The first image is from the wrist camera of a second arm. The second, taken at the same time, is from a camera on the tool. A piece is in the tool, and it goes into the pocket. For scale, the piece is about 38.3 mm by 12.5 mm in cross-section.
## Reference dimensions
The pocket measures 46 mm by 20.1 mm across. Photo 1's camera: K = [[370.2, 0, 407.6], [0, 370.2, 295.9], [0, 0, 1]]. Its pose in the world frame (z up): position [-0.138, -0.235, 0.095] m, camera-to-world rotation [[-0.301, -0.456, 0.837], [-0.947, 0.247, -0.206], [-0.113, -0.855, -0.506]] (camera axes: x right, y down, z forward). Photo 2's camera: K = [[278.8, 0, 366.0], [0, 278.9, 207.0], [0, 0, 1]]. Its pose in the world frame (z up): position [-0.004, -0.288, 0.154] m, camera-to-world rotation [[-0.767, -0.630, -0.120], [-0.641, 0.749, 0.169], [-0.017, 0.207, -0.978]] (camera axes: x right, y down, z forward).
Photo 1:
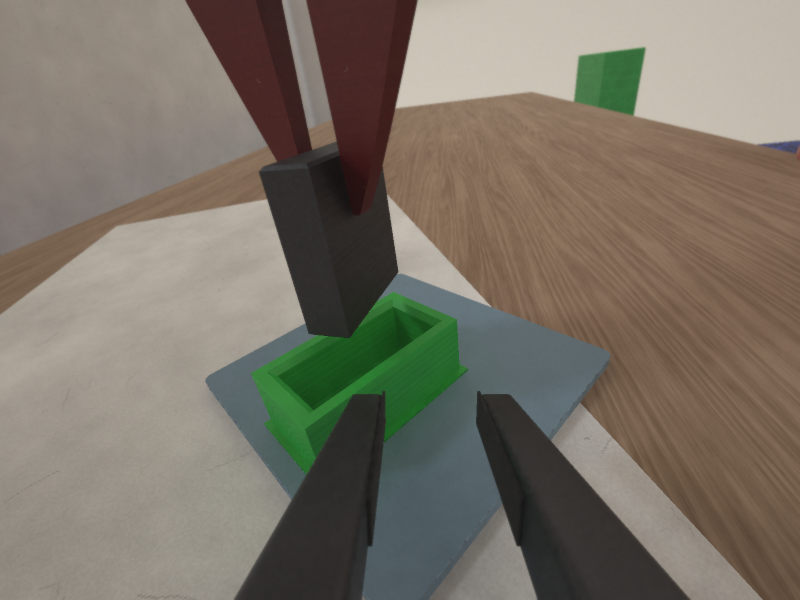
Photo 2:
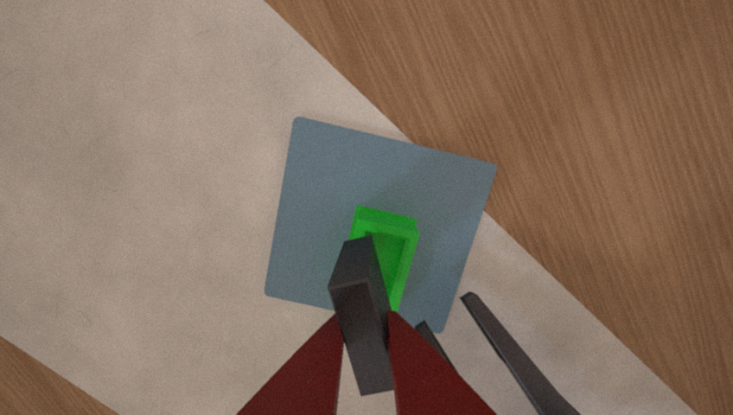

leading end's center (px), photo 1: [359, 301]
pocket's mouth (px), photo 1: [359, 344]
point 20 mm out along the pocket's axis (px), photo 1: [346, 288]
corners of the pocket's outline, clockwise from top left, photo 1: [275, 371], [392, 302], [433, 321], [312, 405]
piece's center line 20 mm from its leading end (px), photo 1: [346, 240]
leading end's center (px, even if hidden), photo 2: [368, 276]
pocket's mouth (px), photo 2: [374, 279]
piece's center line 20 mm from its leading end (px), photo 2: [367, 299]
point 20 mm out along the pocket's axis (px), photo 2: [375, 301]
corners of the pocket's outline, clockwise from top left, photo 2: [365, 231], [406, 241], [383, 324], [345, 315]
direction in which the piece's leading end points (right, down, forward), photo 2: [0.04, -0.19, 0.98]
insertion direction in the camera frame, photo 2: [0.02, -0.21, 0.98]
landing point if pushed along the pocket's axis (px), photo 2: [369, 266]
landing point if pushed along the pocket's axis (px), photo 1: [365, 330]
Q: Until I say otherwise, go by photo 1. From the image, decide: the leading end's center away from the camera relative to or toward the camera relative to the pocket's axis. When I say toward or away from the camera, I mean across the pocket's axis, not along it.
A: away
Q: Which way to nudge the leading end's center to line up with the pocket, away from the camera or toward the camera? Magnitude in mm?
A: 6.8 mm toward
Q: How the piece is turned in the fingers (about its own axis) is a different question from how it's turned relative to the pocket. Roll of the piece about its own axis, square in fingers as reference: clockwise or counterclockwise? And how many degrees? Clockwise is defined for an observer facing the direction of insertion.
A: 15 deg counterclockwise
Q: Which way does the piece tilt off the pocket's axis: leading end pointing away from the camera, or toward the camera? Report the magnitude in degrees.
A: 1 deg toward
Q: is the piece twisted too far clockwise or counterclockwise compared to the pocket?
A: counterclockwise
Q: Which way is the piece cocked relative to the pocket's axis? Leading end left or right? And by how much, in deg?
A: 0 deg
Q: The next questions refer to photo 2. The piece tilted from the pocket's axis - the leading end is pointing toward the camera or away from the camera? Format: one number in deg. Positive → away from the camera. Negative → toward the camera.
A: 1
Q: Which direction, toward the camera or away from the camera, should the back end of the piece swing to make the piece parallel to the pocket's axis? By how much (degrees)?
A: 1 deg away
